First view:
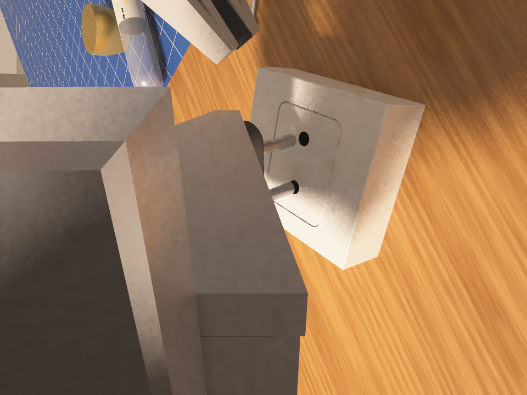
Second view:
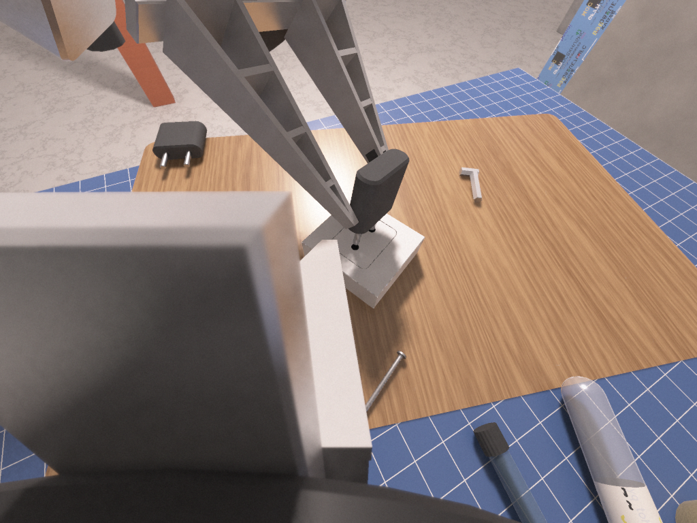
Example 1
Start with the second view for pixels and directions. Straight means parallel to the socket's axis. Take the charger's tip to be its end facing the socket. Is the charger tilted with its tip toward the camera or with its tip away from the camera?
It's tilted 9.1° with its tip toward the camera.
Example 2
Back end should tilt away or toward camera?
toward
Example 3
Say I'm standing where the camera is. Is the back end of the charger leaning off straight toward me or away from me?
Away
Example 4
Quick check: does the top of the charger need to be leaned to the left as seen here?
Yes.
